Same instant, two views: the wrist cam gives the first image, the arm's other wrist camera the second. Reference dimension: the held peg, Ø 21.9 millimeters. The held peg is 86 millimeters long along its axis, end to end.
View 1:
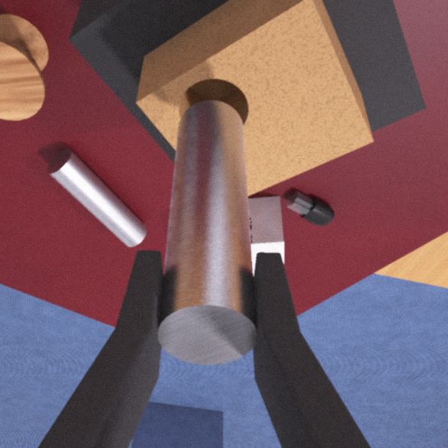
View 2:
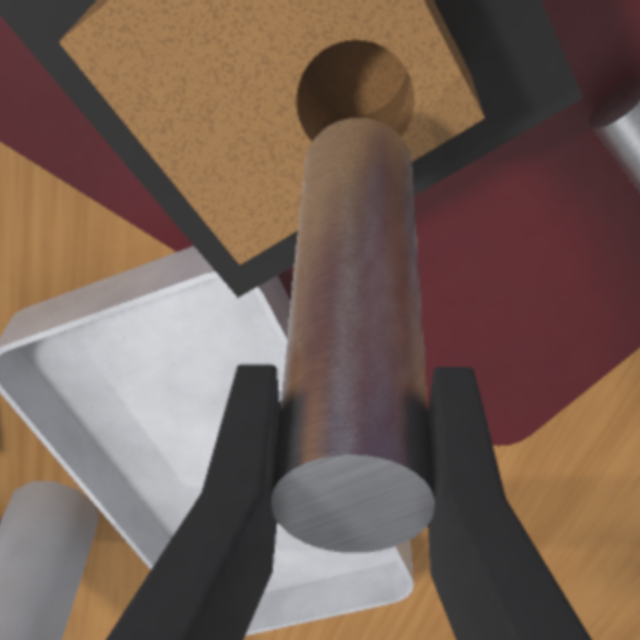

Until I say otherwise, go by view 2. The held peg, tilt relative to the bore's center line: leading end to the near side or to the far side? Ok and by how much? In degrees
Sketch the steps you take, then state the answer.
Leading end at (358, 169)
50 mm back along its center line: (355, 331)
If it were straight, that would be at (359, 302)
The difference has a component of 30.6 px to the far side
At about 5.27 px/mm, that's 30.6 / 5.27 = 5.8 mm
Its tail end leans asin(5.8 / 50) = 7° that way, so its leading end points to the near side
Answer: near side, 7 deg
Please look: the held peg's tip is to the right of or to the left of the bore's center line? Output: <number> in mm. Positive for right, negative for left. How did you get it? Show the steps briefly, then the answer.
Leading end at (358, 169), bore at (355, 103)
Gap along the axis ≈ 20.1 mm
Pushed straight in, it lands at (357, 131)
Its miss has a component of 2.7 px right
Scale that way ≈ 4.55 px/mm
Offset = 2.7 / 4.55 = 0.6 mm
Answer: 0.6
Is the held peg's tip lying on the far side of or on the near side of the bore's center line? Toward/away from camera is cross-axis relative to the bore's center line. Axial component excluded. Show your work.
View 2: leading end at (358, 169), bore at (355, 103)
View 1: leading end at (210, 131), bore at (213, 111)
Let g be the gap along the axis, d the offset away from view 2's camera, and s the offset to the right in view 2
s ≈ 0.6 mm
In view 2 it looks 12.4 mm out along the axis: 0.33 g + 0.94 d = 12.4
In view 1 it looks 6.3 mm out along the axis: 0.57 g - 0.82 d + 0.02 s = 6.3
Solving: g = 19.9 mm, d = 6.2 mm
Answer: far side
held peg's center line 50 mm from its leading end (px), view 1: (209, 230)
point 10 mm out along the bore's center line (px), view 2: (355, 120)
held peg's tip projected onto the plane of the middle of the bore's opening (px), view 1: (211, 96)
